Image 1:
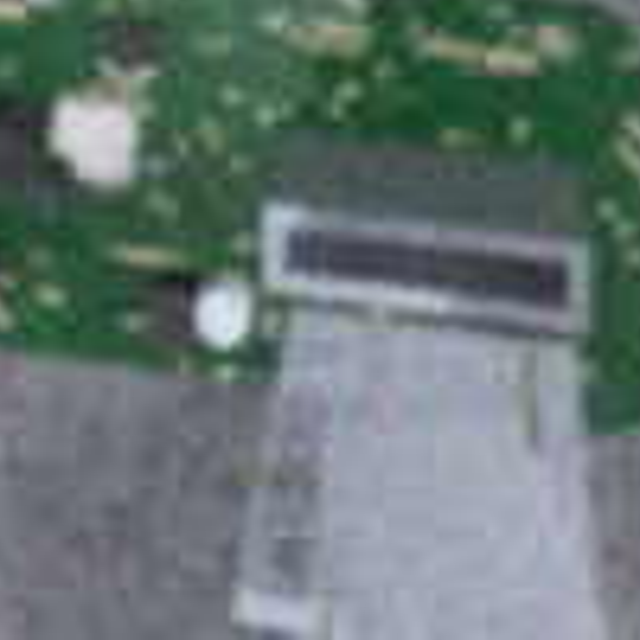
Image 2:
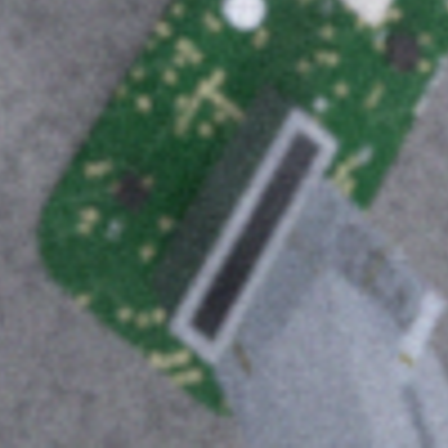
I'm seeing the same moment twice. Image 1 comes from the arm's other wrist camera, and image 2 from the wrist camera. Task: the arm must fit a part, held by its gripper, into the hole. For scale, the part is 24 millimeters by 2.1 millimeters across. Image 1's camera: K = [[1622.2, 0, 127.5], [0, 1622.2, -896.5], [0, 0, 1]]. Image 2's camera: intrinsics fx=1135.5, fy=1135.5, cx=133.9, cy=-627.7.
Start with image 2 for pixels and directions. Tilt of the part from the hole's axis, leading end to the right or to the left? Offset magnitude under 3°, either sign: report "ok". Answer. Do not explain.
ok
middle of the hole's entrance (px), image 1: x=423, y=267
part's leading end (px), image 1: x=431, y=338
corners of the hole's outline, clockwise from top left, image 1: x=282, y=225, x=569, y=261, x=571, y=311, x=283, y=273
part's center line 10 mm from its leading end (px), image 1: x=426, y=416
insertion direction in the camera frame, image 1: [0.21, 0.11, 0.97]
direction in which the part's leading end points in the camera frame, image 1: [0.22, 0.11, 0.97]
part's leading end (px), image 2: x=276, y=275
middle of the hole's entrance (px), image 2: x=256, y=233
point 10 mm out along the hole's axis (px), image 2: x=279, y=266
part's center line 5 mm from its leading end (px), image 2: x=288, y=294
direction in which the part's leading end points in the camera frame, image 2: [-0.18, 0.30, 0.94]
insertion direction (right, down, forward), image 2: [-0.18, 0.30, 0.94]
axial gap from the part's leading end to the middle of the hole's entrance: 10.3 mm
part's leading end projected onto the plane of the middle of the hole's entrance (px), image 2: x=252, y=240
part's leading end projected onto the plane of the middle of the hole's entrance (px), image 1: x=435, y=268
